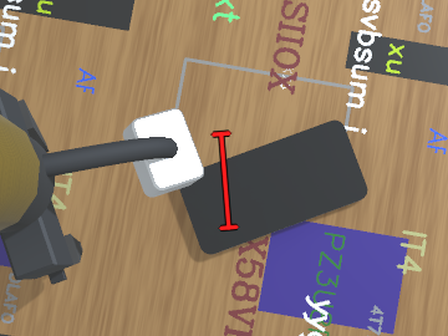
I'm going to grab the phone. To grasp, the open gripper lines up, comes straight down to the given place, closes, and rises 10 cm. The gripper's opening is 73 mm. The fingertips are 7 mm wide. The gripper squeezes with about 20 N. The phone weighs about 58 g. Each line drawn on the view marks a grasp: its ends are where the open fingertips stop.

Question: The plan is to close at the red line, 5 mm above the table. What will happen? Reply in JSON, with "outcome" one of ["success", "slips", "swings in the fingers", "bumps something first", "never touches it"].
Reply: {"outcome": "bumps something first"}
